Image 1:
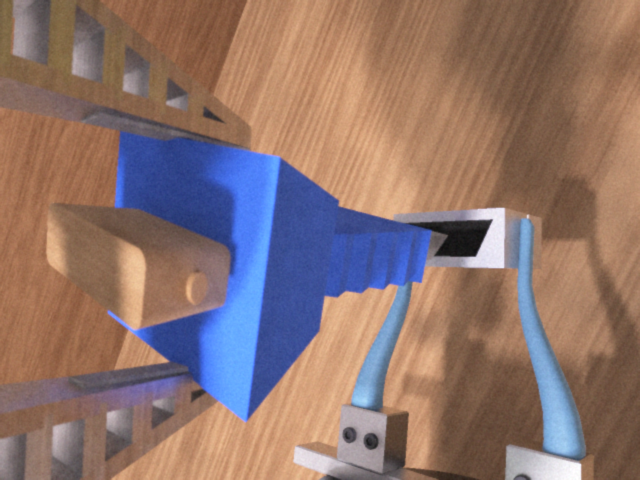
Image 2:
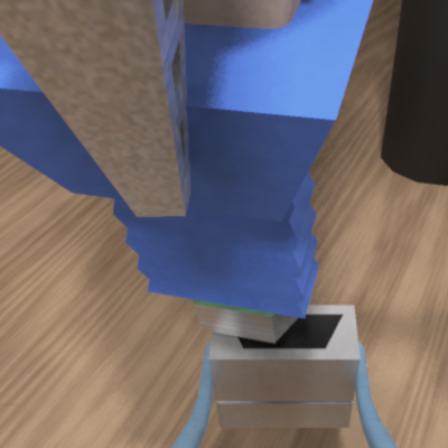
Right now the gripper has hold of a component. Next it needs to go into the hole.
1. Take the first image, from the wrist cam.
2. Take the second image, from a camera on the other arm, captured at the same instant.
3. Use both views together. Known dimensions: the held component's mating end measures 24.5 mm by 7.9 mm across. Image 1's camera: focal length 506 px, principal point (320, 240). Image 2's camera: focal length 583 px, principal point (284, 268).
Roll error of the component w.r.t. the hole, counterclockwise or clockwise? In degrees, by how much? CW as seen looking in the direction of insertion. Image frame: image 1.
clockwise, 14°

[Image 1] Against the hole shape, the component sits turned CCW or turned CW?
CW

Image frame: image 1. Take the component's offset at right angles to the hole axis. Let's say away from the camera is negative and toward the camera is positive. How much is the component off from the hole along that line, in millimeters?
-9.1 mm

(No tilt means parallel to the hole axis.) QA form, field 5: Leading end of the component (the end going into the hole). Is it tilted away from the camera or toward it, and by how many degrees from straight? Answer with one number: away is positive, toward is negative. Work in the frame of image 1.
-4°

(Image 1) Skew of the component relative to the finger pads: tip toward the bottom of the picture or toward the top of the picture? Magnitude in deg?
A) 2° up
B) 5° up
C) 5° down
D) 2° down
B

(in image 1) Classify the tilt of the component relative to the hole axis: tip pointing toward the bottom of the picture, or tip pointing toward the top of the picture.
up

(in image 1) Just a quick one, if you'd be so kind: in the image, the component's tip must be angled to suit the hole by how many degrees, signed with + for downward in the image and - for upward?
+5°
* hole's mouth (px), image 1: (444, 238)
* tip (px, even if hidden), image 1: (410, 238)
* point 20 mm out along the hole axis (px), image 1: (408, 234)
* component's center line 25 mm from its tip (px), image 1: (353, 242)
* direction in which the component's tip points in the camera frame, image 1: [0.70, -0.04, 0.71]
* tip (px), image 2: (244, 323)
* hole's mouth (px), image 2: (284, 331)
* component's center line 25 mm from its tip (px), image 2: (227, 252)
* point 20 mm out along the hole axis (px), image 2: (284, 272)
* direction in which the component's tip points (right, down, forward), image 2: [0.08, 0.62, 0.78]
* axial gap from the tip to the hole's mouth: 3.1 mm
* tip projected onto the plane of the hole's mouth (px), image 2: (244, 331)
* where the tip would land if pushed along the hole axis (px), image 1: (415, 239)
